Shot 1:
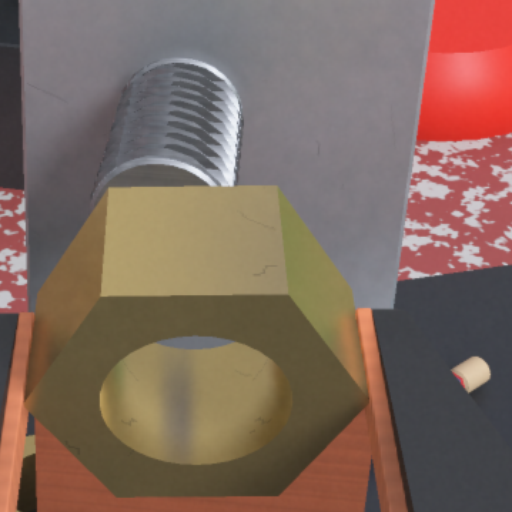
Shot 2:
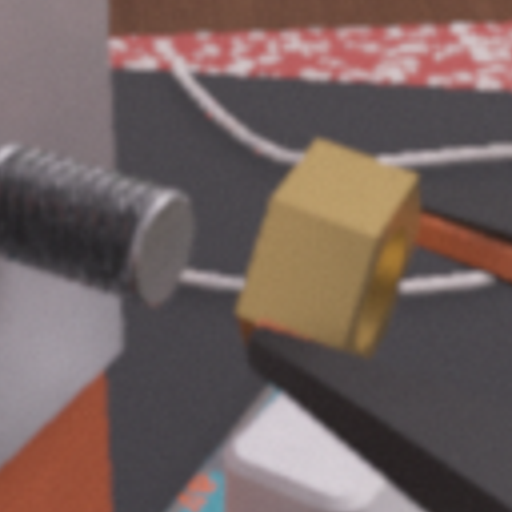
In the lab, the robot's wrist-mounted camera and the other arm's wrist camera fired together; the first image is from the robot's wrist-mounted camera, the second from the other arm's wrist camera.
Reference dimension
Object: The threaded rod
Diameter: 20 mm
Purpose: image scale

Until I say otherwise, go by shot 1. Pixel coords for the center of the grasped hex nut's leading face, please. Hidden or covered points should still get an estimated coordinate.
[194, 289]
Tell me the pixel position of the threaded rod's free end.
[159, 223]
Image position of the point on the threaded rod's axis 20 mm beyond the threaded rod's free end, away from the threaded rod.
[141, 313]
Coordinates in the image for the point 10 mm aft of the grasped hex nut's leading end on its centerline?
[195, 353]
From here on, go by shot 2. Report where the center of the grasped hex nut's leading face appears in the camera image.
[281, 248]
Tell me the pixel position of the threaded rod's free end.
[165, 250]
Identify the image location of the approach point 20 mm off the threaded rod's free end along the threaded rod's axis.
[274, 284]
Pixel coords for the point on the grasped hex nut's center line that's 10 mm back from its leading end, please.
[340, 271]
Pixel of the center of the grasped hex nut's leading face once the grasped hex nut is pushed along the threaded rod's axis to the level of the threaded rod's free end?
[183, 219]
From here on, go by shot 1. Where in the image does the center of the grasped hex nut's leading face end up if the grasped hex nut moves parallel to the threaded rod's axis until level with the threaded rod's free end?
[205, 209]
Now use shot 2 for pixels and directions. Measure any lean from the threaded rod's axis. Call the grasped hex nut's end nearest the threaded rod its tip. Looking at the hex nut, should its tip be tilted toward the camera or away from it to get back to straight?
away
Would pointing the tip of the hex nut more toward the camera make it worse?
Yes
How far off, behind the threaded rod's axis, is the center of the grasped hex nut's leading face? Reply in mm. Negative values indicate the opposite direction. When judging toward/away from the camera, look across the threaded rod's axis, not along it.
+3.2
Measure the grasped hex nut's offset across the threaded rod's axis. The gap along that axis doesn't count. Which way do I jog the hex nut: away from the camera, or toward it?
toward
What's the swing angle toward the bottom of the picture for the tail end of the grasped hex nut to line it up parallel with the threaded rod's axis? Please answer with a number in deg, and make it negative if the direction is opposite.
-4
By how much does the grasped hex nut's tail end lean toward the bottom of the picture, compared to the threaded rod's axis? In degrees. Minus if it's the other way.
+4
